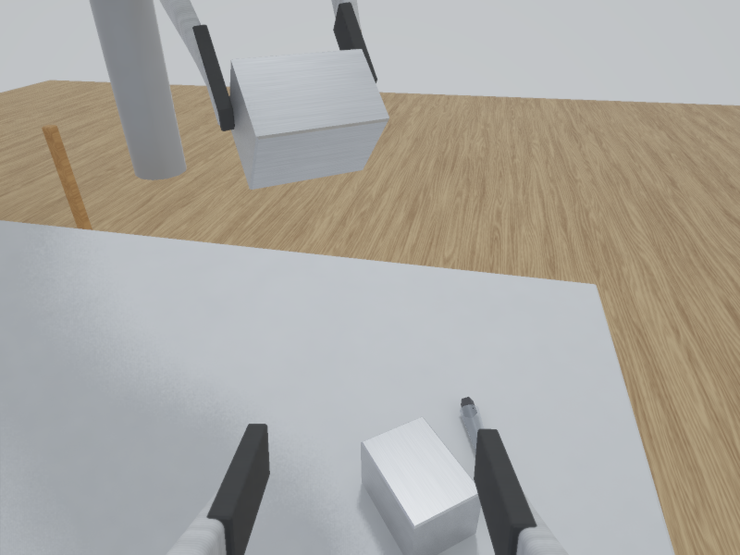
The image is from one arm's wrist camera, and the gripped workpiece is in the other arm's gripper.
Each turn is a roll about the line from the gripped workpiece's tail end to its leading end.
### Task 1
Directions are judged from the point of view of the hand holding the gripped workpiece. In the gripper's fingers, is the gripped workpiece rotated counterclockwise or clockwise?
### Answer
counterclockwise
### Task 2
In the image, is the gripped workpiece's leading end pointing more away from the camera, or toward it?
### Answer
toward
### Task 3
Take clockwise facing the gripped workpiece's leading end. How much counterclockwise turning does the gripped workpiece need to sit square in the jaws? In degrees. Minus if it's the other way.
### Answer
7
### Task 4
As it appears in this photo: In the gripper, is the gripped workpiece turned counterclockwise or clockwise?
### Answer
clockwise
